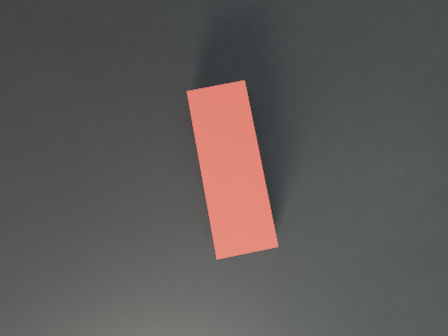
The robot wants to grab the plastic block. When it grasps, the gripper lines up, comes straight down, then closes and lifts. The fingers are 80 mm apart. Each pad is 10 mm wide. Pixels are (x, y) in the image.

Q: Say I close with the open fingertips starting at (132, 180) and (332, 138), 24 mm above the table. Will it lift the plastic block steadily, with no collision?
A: No.
